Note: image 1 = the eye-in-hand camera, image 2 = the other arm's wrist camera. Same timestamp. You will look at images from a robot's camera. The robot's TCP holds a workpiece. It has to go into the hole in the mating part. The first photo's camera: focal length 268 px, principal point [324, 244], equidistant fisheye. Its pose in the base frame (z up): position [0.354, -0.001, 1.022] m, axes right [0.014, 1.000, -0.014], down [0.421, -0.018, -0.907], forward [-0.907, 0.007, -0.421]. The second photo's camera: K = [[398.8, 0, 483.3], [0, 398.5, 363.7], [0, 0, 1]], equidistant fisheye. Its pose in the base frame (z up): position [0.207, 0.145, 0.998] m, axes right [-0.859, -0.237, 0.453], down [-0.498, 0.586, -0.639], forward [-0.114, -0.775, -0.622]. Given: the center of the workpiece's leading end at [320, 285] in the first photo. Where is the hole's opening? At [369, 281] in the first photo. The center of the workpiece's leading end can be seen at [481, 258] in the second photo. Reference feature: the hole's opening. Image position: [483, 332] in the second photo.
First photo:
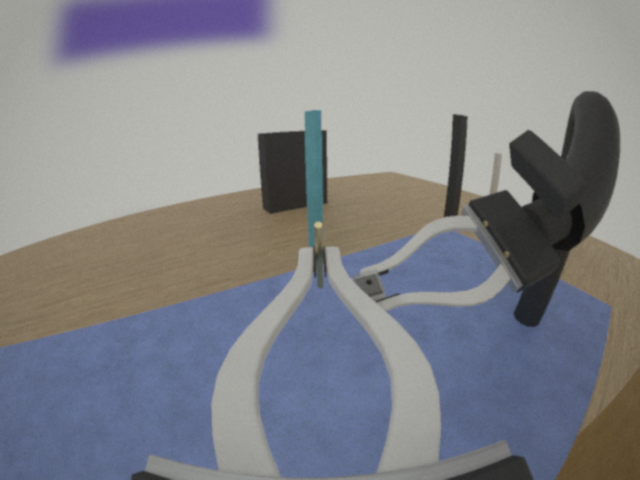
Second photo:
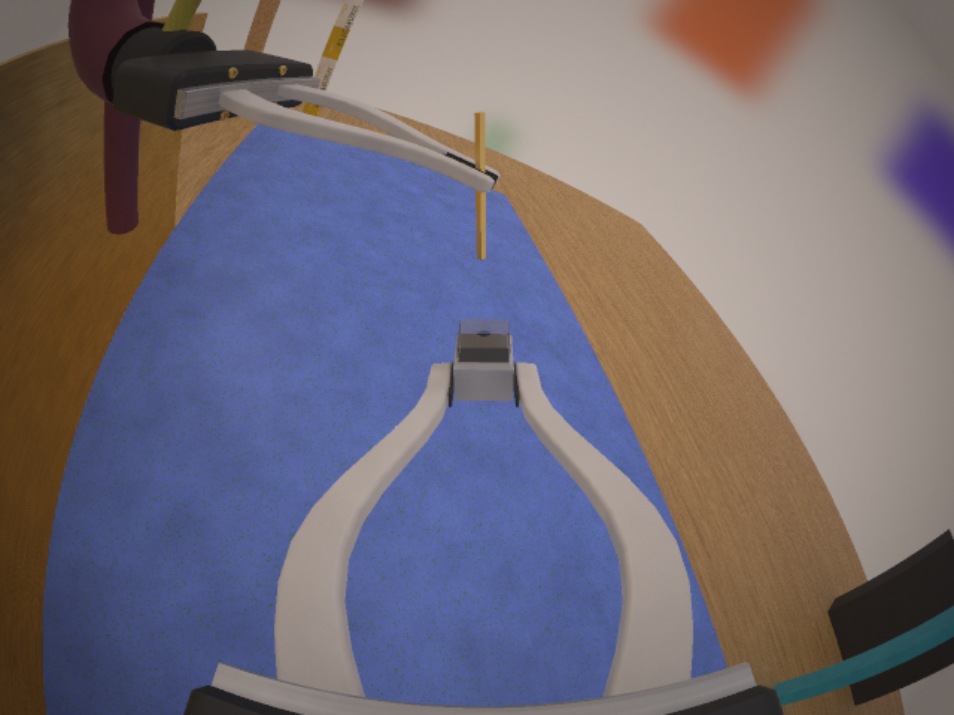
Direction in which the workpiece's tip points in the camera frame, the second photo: [0.01, 0.80, 0.60]
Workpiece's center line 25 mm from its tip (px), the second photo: [480, 199]
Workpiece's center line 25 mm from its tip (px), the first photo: [319, 264]
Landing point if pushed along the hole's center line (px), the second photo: [481, 287]
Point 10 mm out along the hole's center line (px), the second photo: [483, 307]
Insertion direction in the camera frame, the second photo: [0.00, 0.80, 0.60]
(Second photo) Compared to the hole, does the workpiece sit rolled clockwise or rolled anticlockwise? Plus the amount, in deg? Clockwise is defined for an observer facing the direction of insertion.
Can't tell exactly from this view: somewhere between 19 degrees clockwise and 20 degrees anticlockwise. I'd look again from closer, or from another side.
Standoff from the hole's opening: 13.6 mm
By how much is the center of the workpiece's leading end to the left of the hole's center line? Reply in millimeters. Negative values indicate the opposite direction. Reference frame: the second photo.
0.8
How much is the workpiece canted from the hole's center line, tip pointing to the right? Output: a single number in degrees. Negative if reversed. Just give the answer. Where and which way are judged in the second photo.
0
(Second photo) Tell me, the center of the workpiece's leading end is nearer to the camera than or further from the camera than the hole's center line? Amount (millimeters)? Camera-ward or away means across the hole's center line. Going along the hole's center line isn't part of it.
Further, 35.6 mm
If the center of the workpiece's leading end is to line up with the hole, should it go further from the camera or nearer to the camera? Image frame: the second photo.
Nearer
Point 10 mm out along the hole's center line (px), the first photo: [371, 274]
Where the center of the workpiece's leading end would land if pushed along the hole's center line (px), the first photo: [320, 295]
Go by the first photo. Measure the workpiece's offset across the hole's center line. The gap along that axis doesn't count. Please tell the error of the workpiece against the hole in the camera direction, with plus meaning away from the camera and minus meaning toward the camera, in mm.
-15.2 mm
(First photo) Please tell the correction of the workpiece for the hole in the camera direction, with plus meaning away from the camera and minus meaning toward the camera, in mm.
+15.2 mm
